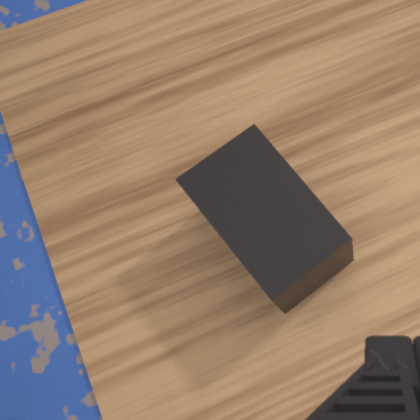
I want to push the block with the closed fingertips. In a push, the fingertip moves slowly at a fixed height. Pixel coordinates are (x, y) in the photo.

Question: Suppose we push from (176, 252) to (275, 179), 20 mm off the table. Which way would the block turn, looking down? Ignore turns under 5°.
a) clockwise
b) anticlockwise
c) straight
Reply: a
